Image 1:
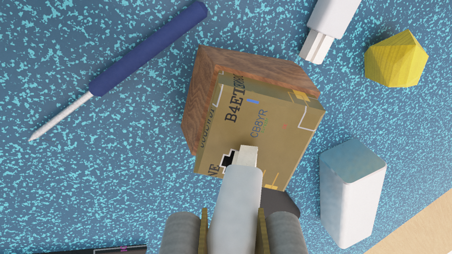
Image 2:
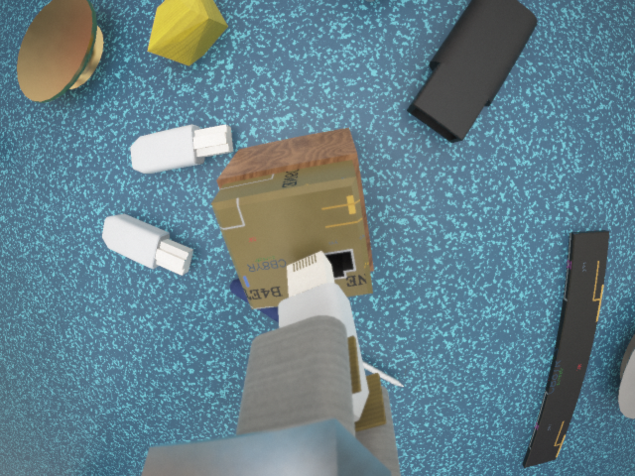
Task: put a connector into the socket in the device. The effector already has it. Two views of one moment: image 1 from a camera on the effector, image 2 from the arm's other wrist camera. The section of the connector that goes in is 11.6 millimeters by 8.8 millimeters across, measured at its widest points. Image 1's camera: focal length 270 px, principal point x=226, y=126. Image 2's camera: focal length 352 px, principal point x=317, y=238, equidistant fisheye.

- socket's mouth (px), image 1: x=236, y=163
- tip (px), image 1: x=248, y=157
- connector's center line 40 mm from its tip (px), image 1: x=231, y=247
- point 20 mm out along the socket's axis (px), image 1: x=237, y=198
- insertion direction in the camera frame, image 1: [0.00, -0.51, 0.86]
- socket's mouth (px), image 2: x=333, y=263
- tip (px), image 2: x=309, y=264
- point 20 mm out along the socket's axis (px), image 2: x=334, y=306
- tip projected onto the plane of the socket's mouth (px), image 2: x=309, y=258
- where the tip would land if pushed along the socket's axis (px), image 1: x=248, y=152
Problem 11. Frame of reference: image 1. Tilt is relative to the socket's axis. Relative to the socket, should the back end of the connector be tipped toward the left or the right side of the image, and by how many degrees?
Toward the right side, 11 degrees
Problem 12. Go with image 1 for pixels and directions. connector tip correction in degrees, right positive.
-11
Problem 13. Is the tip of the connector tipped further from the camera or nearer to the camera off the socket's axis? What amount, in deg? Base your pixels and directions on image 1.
nearer, 1°
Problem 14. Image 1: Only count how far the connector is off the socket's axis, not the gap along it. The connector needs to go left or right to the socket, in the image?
Left
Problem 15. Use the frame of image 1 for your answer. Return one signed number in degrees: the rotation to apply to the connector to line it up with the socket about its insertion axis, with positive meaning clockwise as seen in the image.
16
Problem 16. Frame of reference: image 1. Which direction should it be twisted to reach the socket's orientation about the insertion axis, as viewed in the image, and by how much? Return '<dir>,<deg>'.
clockwise,16
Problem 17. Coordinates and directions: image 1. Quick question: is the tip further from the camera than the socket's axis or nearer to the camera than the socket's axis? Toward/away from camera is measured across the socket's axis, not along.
nearer
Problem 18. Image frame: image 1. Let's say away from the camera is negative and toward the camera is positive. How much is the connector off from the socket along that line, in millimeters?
+5.2 mm
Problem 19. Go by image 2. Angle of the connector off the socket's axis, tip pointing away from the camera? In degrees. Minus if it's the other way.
-9
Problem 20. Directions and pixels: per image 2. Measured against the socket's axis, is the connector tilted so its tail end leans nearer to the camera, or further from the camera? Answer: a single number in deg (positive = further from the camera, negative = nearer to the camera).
+9
